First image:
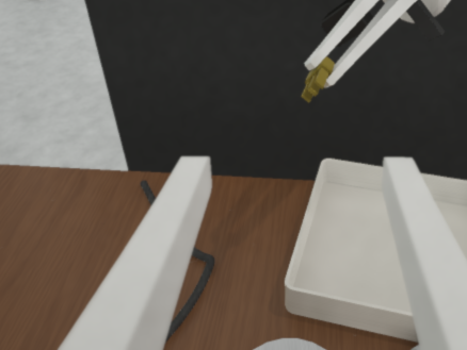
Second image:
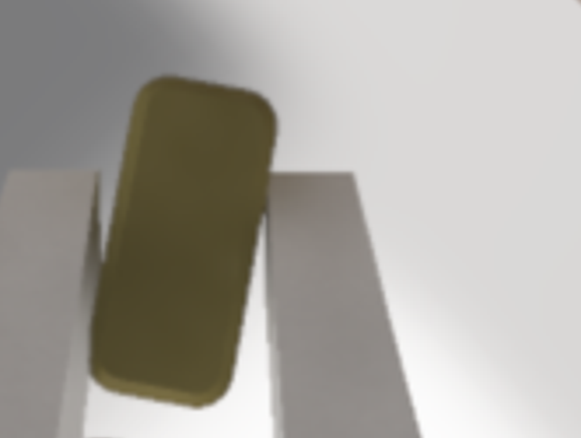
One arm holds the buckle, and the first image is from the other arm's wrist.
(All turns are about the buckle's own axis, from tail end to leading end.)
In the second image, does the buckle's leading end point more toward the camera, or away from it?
Away
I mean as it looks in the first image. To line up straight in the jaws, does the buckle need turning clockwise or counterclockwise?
Clockwise
